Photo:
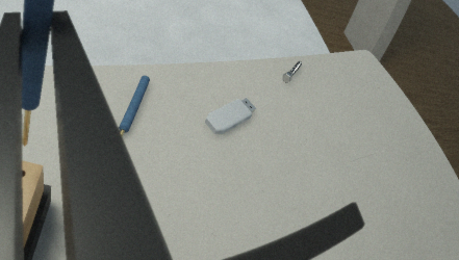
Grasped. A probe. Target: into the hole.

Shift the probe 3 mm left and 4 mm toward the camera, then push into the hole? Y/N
No. Tilt the probe's tail end 5° left and 8° away from the camera, pivoting on its bottom. Then make that move, and push it straight in.

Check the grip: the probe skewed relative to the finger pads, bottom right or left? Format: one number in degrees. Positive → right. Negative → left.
-5
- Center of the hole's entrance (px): (21,173)
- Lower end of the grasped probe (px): (24,146)
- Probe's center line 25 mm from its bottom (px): (27,119)
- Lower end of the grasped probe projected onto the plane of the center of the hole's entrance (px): (26,165)
